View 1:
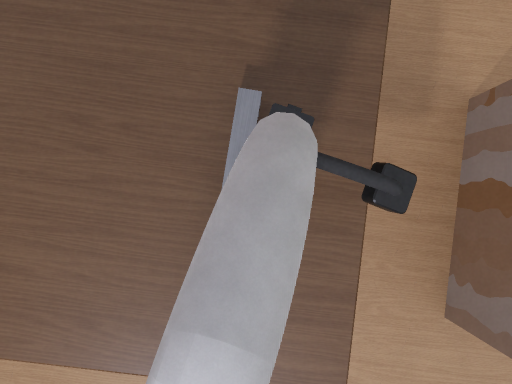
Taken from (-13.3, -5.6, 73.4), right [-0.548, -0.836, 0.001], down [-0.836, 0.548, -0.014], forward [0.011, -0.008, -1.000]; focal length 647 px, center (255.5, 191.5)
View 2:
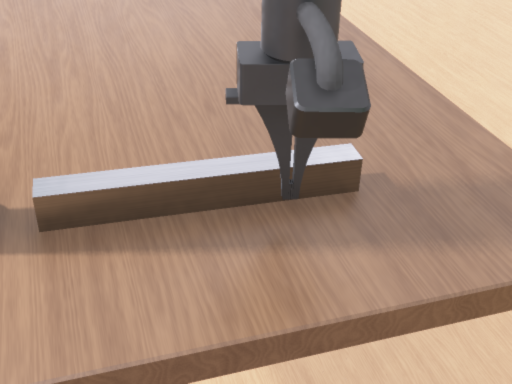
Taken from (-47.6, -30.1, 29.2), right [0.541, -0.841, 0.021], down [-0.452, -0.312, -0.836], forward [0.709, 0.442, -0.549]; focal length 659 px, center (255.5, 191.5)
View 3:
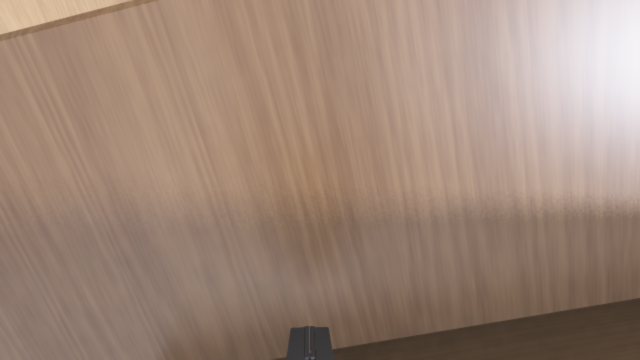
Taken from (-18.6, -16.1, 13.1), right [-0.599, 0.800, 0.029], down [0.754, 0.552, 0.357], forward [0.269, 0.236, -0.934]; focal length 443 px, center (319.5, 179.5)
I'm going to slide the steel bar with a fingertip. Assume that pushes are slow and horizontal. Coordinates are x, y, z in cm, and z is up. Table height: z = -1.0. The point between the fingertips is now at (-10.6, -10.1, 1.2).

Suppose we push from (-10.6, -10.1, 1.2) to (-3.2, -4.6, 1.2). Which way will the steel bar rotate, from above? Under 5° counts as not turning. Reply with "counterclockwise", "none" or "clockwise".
counterclockwise
